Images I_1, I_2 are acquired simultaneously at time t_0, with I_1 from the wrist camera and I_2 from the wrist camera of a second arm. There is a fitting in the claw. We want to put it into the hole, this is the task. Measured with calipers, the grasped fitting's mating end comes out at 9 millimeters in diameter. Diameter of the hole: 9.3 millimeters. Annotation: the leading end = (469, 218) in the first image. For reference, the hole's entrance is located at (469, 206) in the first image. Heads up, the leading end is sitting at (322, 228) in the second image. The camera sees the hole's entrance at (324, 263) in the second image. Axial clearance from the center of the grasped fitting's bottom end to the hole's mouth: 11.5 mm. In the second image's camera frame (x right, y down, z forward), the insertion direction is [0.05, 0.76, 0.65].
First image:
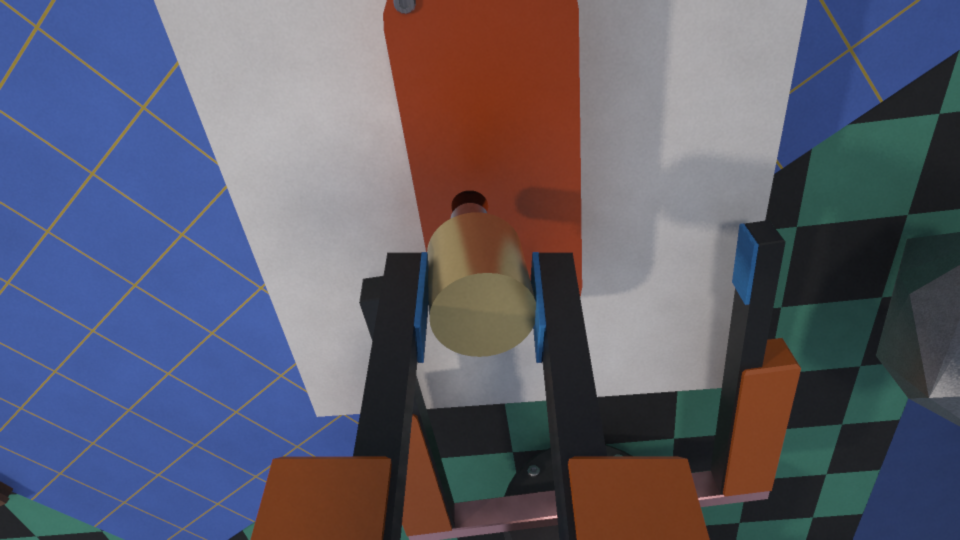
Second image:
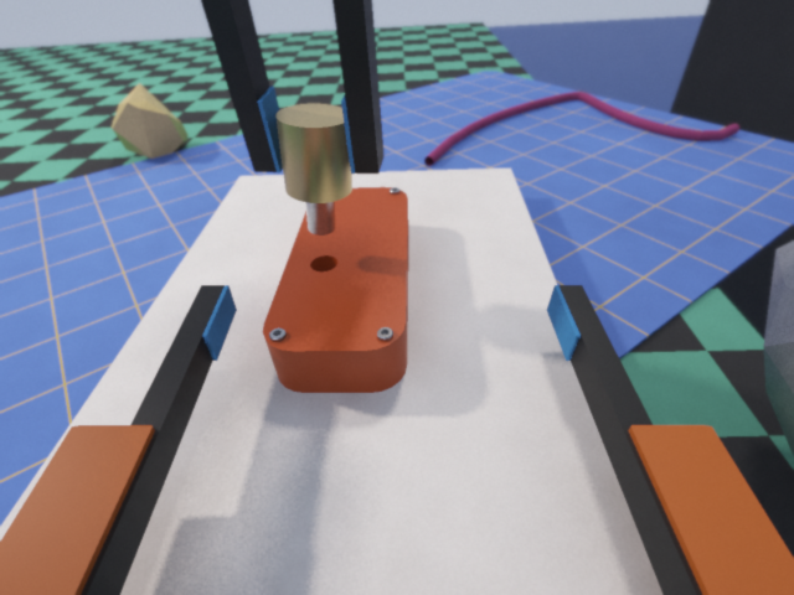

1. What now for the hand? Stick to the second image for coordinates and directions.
Tilt the fitting's rear end 5.2° left, pivoting on its leading end. Move the fitting 1 mm left and 3 mm towards the camera. Then slide it straight in.
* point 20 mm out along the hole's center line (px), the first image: (468, 252)
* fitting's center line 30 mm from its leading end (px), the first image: (480, 298)
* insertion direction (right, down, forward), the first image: [0.00, -0.60, 0.80]
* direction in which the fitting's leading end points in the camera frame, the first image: [-0.09, -0.58, 0.81]
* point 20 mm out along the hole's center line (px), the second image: (314, 210)
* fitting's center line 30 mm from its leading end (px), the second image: (315, 135)
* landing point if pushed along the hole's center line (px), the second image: (327, 257)
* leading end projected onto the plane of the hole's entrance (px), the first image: (470, 194)
